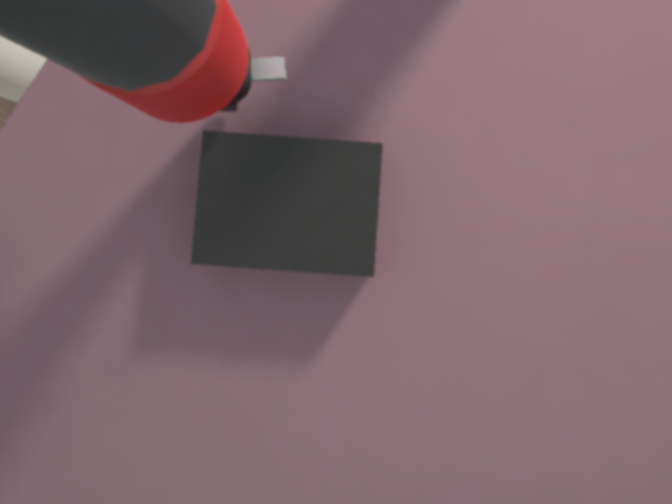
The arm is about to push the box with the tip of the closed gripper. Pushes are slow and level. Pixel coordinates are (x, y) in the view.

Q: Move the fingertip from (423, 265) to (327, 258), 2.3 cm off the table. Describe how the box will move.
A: It slides, and turns clockwise by about 15° (seen from above).
